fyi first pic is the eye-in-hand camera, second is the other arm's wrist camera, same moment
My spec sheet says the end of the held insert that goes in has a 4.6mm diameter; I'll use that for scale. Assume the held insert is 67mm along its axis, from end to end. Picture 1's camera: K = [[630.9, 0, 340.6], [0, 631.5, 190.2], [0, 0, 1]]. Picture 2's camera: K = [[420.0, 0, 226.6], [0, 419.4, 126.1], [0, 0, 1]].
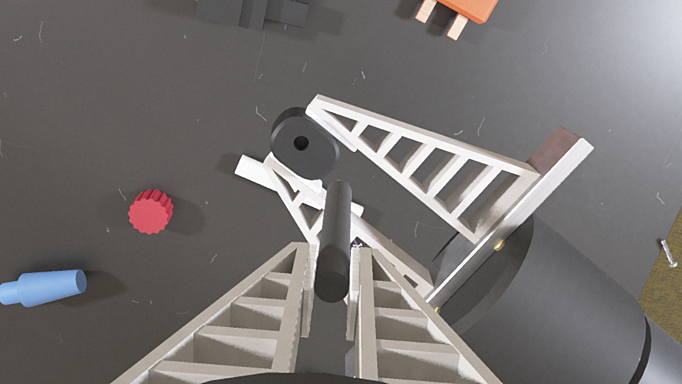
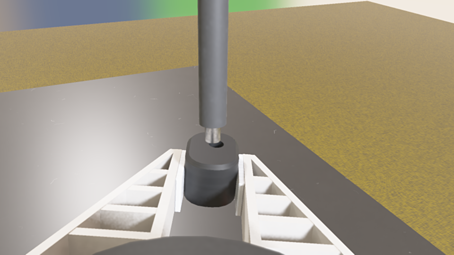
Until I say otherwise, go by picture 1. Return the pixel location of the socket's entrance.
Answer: x=301, y=143
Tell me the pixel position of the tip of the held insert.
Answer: x=339, y=186
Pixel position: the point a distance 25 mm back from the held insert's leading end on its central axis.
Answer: x=337, y=215
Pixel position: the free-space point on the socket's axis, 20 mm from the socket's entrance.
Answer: x=301, y=160
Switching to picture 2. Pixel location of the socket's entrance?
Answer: x=216, y=143
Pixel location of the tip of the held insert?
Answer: x=212, y=140
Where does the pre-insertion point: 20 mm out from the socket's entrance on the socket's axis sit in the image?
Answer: x=220, y=90
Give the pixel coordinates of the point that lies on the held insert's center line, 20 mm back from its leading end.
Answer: x=212, y=75
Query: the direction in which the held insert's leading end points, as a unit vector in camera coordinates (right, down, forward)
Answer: [-0.02, 0.92, 0.40]
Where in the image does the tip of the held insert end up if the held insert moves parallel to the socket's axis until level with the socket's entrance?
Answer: x=210, y=170
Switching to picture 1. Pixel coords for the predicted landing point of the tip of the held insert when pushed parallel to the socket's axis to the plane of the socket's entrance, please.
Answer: x=337, y=175
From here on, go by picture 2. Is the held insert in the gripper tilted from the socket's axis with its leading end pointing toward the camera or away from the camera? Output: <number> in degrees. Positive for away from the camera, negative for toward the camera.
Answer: -4
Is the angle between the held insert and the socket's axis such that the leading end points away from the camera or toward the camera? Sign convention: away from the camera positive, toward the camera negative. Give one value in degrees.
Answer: -4
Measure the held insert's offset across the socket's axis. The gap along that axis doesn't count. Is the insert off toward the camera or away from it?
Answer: toward
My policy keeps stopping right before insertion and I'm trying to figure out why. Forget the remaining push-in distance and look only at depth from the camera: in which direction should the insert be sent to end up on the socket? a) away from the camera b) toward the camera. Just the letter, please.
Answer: a
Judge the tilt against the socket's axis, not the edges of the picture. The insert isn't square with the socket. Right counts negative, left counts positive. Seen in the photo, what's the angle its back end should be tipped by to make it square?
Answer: -4°
